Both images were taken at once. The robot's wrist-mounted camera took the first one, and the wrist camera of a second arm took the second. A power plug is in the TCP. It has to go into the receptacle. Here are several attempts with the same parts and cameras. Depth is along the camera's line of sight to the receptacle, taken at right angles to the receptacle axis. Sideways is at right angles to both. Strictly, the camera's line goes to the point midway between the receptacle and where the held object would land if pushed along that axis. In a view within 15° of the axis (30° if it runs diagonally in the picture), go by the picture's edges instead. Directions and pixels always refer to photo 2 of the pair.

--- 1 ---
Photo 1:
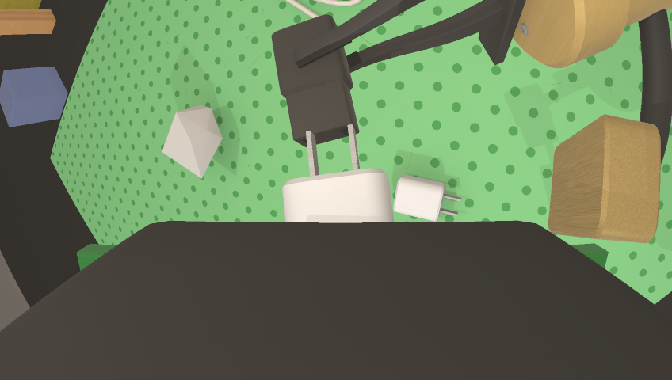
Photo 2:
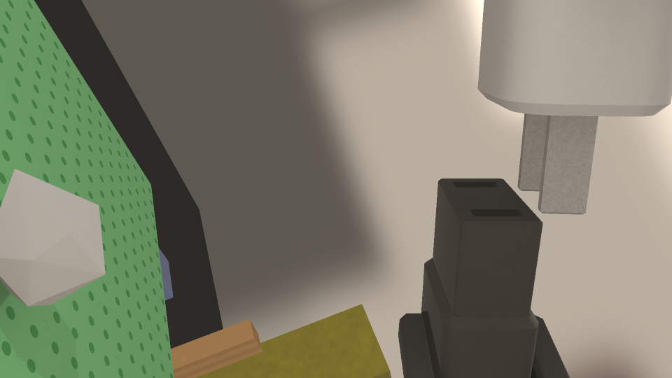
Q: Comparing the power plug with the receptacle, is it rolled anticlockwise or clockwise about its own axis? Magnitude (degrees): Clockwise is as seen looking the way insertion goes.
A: Clockwise, 5°

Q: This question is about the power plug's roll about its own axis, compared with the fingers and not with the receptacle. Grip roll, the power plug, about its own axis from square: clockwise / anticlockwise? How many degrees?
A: Anticlockwise, 9°

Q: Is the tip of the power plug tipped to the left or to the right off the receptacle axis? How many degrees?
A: Right, 2°

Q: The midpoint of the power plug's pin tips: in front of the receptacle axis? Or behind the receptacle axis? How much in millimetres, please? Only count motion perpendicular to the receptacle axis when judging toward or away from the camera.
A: 0 mm

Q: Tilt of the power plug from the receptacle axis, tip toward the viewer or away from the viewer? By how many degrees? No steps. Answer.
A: Toward, 5°

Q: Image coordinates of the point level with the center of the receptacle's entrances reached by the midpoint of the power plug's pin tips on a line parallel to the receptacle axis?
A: (547, 205)

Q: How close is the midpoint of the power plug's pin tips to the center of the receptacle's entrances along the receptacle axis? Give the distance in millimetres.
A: 1 mm

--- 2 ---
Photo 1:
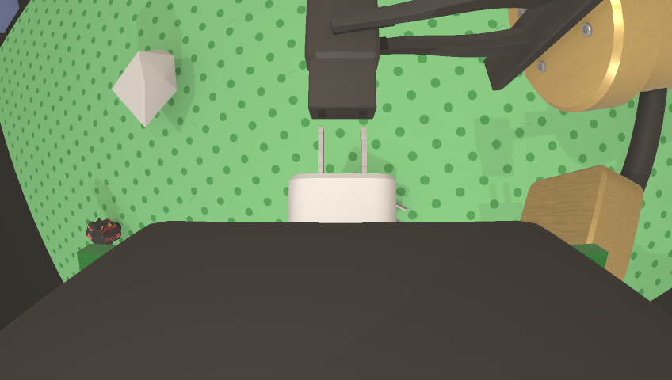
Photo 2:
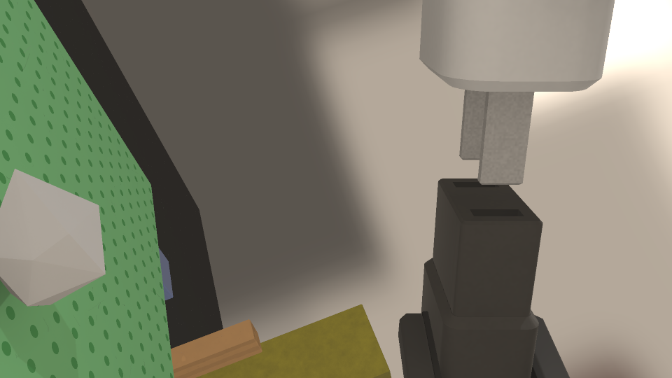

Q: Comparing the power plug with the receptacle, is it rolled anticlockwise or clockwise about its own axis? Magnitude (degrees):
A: 0°

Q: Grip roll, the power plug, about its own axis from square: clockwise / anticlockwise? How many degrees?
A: 0°

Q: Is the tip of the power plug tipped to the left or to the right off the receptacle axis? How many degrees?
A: 0°

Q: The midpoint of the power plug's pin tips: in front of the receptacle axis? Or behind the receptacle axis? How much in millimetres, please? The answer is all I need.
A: 0 mm

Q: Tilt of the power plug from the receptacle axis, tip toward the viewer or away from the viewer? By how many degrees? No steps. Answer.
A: 0°

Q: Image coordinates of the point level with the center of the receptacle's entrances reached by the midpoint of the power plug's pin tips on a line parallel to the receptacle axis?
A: (485, 197)

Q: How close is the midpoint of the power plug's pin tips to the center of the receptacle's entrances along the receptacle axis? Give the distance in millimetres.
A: 5 mm

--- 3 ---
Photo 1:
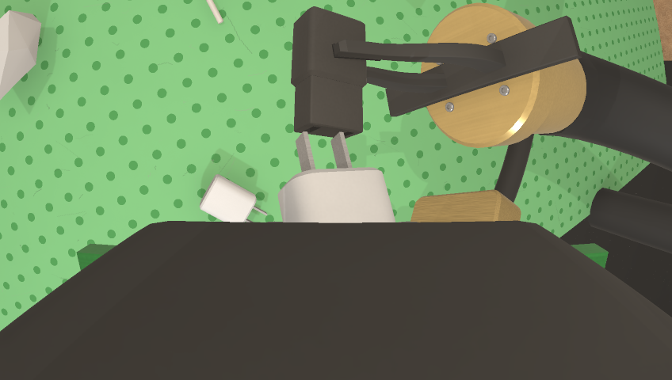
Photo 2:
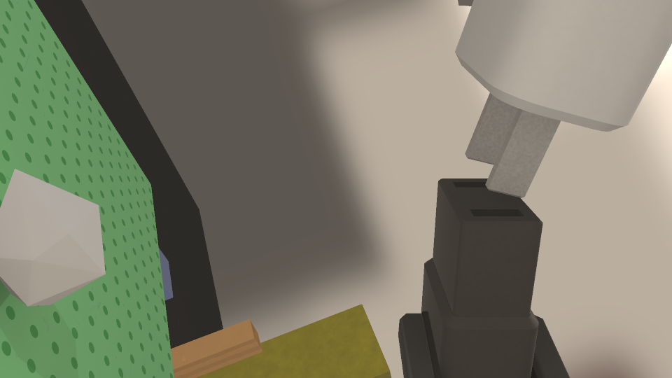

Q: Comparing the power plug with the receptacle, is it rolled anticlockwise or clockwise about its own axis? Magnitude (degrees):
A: Anticlockwise, 3°

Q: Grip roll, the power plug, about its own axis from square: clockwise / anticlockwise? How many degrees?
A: Clockwise, 28°

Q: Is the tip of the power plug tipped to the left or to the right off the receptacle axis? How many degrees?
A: Left, 16°

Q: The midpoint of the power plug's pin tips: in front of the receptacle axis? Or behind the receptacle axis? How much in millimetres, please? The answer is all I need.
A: Behind, 5 mm

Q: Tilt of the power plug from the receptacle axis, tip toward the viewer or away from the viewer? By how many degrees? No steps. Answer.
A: Away, 1°

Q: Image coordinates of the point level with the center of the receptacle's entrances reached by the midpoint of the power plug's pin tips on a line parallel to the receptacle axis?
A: (490, 188)

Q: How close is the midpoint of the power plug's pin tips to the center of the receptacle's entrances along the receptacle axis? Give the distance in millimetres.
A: 2 mm

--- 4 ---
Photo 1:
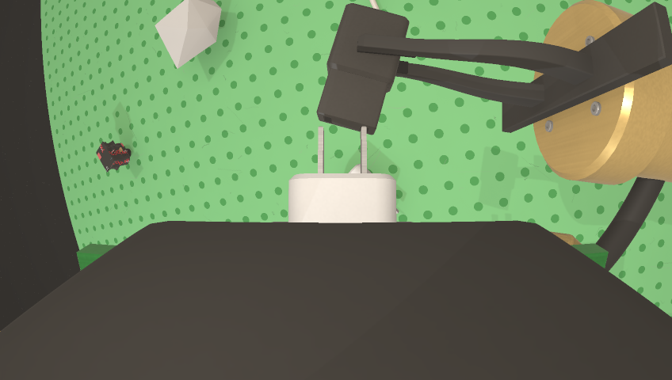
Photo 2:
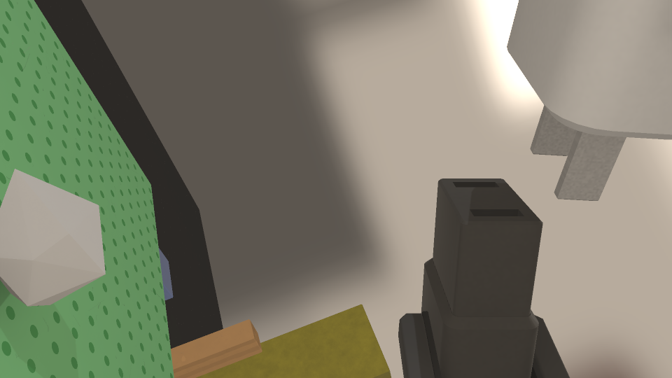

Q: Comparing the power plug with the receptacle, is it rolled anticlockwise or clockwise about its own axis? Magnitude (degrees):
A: 0°

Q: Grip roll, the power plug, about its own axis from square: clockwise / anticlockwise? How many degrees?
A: 0°

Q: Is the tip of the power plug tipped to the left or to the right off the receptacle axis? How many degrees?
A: Left, 9°

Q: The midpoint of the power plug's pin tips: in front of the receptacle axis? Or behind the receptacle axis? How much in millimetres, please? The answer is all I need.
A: Behind, 4 mm

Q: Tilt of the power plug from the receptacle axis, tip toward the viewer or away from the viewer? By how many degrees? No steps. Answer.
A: Away, 14°

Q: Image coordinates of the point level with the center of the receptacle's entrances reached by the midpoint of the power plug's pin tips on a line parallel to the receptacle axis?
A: (557, 197)

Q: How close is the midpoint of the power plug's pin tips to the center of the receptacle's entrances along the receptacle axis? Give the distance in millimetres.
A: 4 mm
